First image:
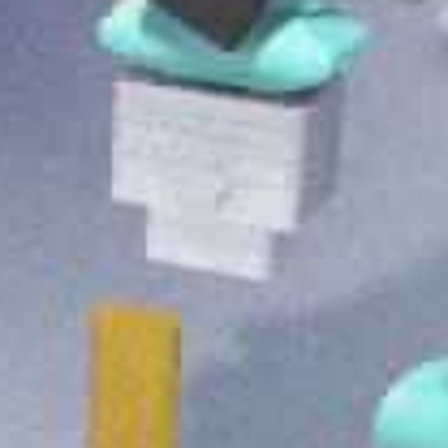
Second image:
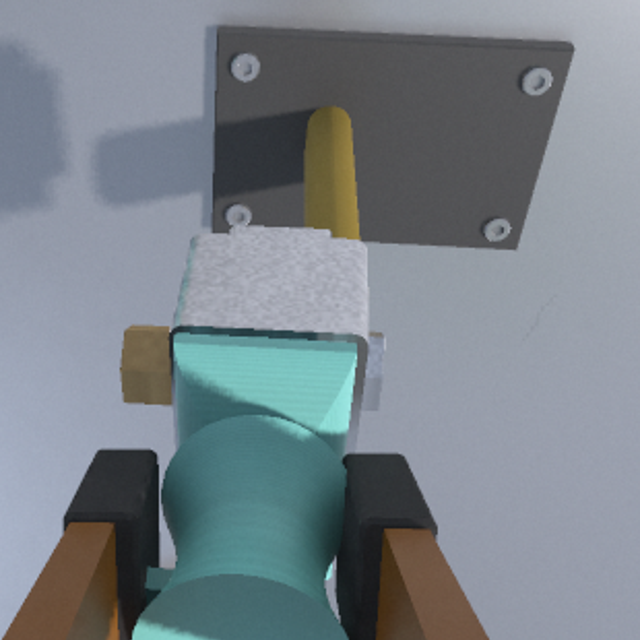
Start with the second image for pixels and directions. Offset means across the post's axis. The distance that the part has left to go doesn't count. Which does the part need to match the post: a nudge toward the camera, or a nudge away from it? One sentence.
It needs a nudge away from the camera.
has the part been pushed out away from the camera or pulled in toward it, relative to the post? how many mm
pulled in toward the camera, 11 mm
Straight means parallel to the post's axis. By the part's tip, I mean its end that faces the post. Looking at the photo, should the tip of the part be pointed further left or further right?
It should be pointed further left.
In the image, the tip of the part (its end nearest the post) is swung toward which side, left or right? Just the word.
right
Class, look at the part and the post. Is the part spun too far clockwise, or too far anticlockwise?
anticlockwise
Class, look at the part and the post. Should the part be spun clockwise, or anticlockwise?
clockwise
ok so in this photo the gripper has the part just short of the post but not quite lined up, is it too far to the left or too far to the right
too far to the left
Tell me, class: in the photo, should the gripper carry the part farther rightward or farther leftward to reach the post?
It should carry it farther rightward.
